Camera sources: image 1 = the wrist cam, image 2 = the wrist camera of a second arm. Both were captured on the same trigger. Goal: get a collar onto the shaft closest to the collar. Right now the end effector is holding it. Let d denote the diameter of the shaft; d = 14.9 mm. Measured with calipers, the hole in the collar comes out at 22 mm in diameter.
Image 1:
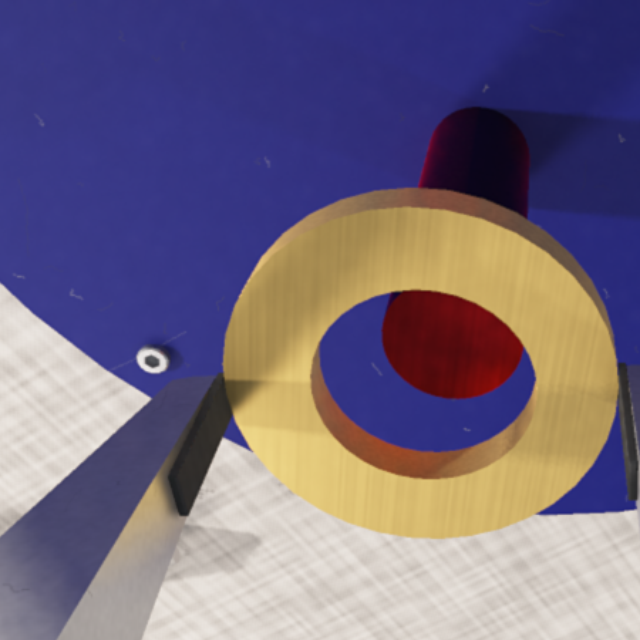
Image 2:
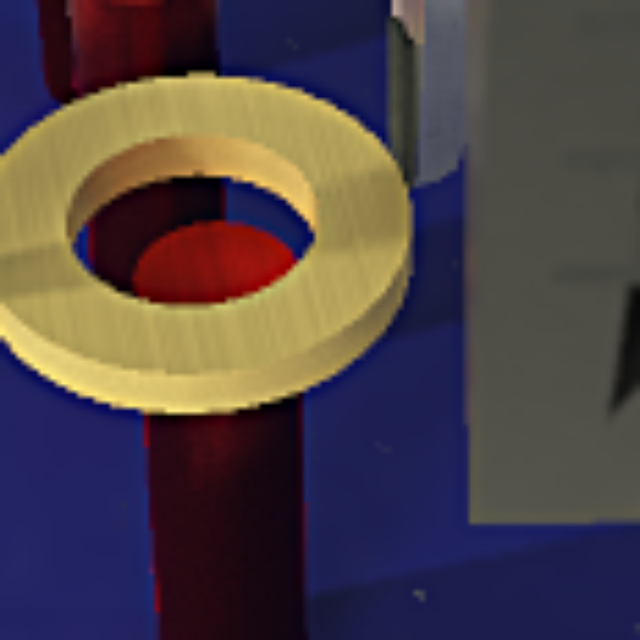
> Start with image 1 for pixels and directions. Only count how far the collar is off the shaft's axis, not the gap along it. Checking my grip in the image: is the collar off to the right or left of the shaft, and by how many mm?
Left, 2.0 mm

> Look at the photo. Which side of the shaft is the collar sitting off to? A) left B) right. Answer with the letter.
A

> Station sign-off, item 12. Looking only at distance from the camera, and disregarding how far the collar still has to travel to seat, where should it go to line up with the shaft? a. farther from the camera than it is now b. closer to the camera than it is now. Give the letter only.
b

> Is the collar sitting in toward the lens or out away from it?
out
